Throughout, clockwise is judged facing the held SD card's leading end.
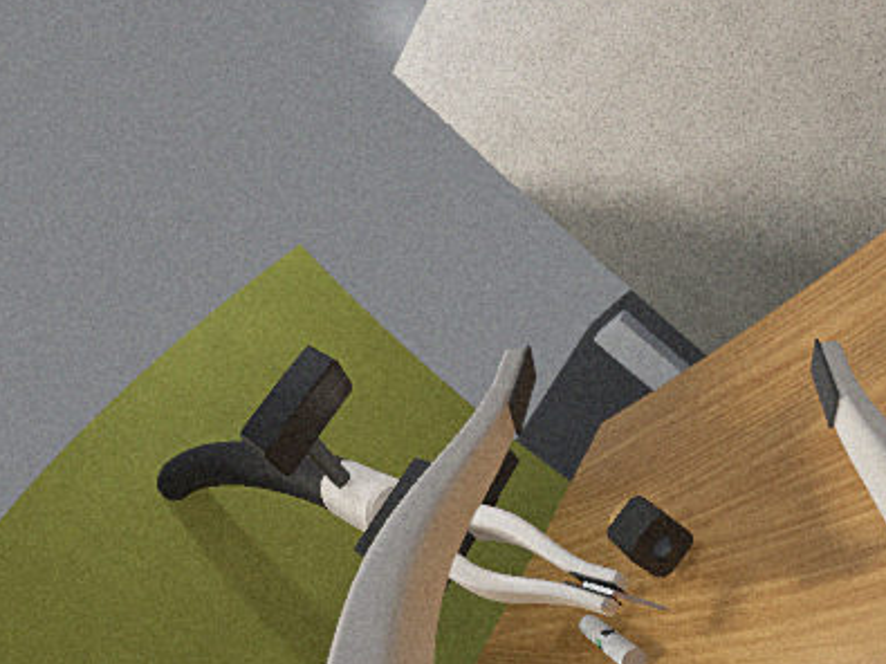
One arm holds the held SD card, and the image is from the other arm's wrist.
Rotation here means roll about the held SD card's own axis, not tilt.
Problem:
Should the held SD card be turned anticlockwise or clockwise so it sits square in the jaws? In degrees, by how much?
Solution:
Clockwise, 9°
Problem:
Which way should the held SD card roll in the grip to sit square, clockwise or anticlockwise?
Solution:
Clockwise
